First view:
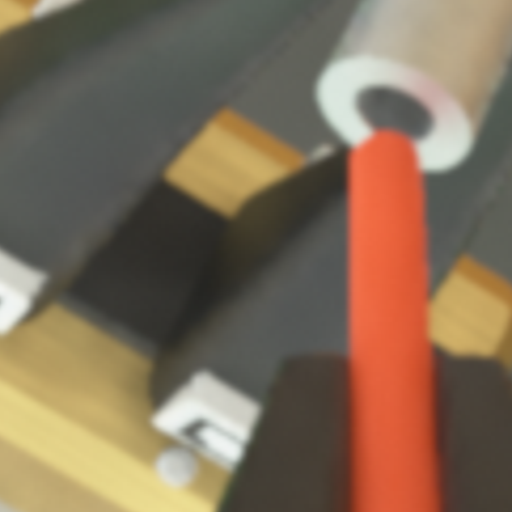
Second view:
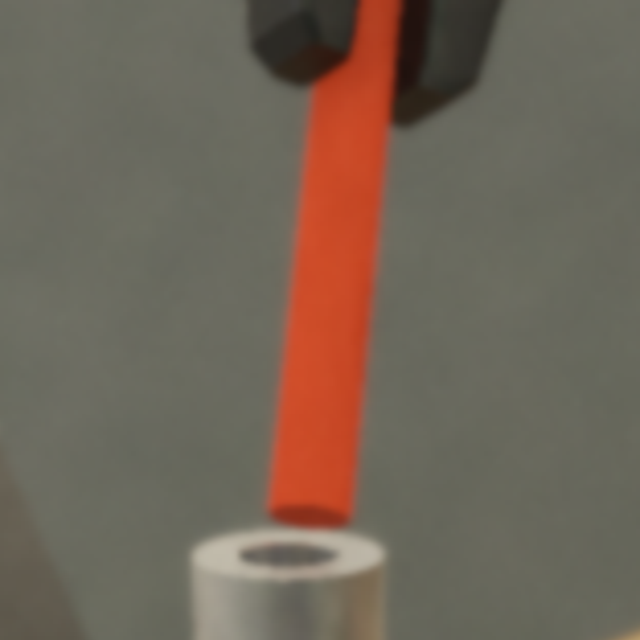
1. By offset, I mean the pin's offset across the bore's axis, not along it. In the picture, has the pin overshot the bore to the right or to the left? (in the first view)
It has overshot to the right.

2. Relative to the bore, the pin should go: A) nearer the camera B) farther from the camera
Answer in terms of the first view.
A

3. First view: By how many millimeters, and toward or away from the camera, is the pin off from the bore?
2.2 mm away from the camera.

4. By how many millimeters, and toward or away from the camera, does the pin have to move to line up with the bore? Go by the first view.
2.2 mm toward the camera.

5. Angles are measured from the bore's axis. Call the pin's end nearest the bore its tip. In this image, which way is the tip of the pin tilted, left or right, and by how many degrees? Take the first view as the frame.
Left, 12 degrees

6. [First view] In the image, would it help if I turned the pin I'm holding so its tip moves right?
Yes

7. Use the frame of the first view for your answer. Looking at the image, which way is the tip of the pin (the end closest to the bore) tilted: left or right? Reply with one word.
left

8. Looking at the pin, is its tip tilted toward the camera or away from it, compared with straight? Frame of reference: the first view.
away
